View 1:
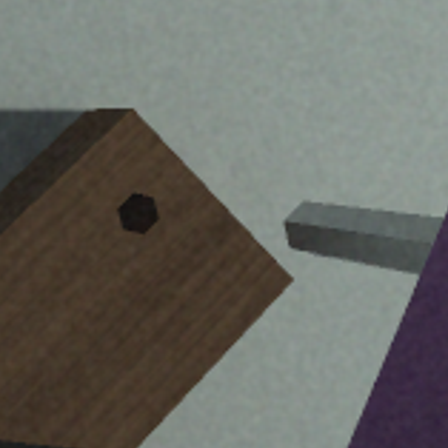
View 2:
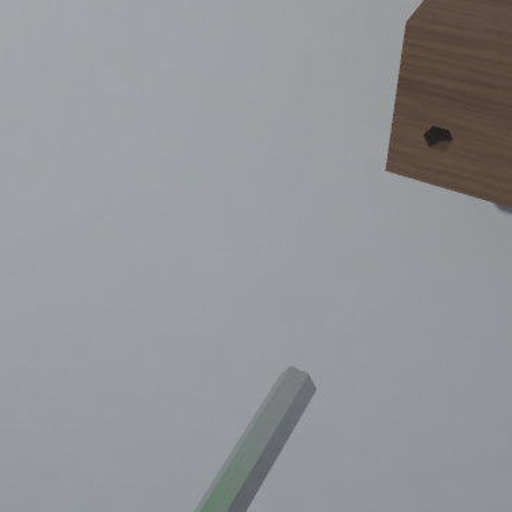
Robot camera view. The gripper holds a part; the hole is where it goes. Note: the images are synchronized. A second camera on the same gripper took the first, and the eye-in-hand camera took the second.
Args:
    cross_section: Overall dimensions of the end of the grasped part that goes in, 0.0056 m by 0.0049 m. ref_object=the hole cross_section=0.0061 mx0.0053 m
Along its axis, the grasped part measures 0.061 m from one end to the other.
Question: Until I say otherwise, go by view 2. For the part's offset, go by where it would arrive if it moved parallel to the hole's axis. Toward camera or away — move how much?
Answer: 3 mm toward the camera.

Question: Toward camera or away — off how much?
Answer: 3 mm away from the camera.

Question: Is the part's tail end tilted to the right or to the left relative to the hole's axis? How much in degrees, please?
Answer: 0°
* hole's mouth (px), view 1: (138, 213)
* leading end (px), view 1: (307, 227)
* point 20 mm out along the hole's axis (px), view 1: (183, 221)
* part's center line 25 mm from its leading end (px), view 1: (416, 244)
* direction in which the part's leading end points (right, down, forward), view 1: [-0.51, 0.01, 0.86]
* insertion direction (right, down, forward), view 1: [-0.51, 0.01, 0.86]
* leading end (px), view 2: (299, 379)
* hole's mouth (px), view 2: (438, 139)
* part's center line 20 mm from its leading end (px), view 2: (237, 483)
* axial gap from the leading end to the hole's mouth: 67 mm
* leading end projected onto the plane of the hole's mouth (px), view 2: (437, 152)
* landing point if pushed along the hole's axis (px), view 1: (122, 198)

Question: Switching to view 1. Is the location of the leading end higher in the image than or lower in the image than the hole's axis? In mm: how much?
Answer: higher, 2 mm

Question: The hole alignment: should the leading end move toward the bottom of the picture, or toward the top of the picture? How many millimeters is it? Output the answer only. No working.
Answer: down, 2 mm
